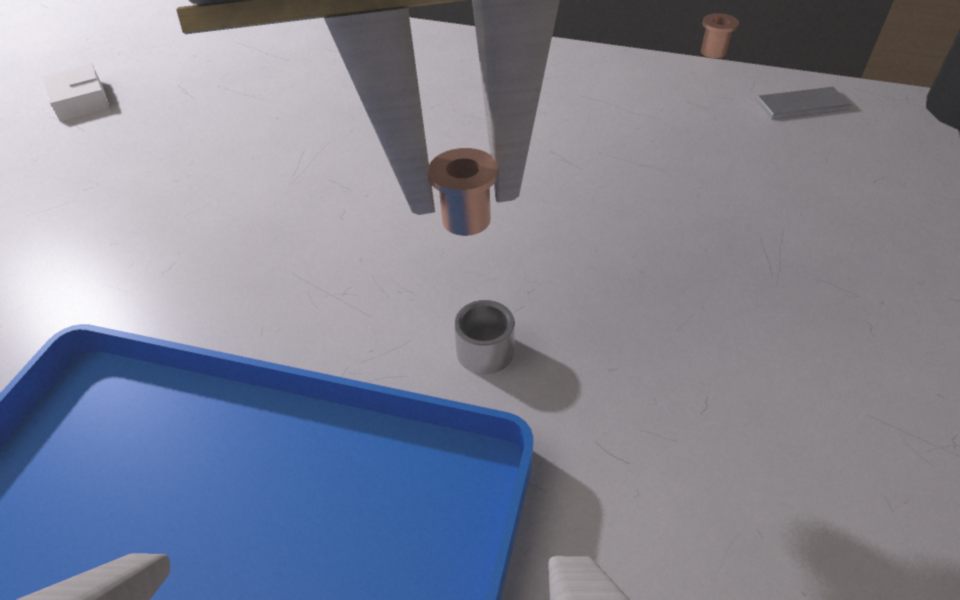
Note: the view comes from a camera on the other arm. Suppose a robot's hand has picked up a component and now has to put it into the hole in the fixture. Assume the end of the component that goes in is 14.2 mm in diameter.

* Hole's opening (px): (484, 321)
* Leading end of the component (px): (466, 219)
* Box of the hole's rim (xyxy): [461, 304, 507, 339]
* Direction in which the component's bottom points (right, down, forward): [0.04, 0.68, 0.73]
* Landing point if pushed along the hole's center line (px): (471, 324)

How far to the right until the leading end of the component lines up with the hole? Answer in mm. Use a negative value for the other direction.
+4.3

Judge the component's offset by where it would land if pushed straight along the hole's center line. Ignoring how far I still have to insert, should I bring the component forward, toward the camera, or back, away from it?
I should bring it back.
